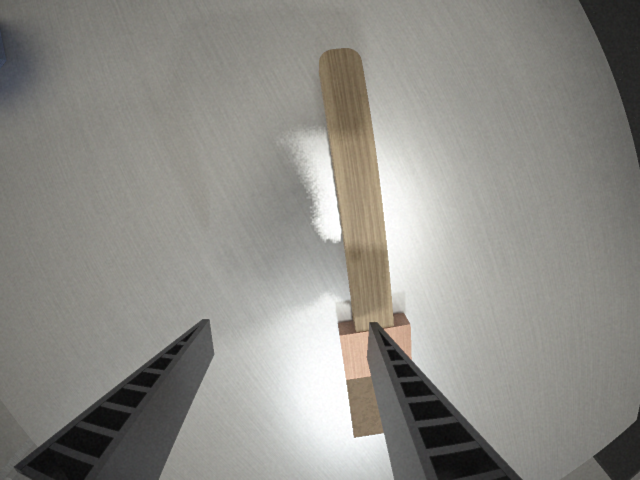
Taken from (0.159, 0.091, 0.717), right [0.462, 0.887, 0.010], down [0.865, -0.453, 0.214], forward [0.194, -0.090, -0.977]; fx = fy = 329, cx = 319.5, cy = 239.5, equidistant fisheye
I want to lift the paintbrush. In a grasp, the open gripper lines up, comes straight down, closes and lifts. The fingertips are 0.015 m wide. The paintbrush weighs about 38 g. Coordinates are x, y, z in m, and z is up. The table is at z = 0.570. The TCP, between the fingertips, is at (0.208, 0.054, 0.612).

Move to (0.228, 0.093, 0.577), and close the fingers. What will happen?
It's held firmly, and lifts cleanly.

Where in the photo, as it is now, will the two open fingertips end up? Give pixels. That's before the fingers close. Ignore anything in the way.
(327, 301) and (446, 298)

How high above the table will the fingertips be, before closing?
0.007 m

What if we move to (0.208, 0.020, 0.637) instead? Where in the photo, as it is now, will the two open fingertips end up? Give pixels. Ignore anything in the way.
(123, 400) and (281, 419)

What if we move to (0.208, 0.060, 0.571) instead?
(247, 291) and (367, 291)

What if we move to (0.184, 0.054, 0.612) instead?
(177, 284) and (339, 287)

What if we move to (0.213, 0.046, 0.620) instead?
(197, 365) and (357, 370)

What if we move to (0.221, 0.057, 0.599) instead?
(245, 344) and (383, 345)

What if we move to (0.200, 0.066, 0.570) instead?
(249, 271) and (371, 271)

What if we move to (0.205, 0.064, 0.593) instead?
(242, 301) and (382, 301)
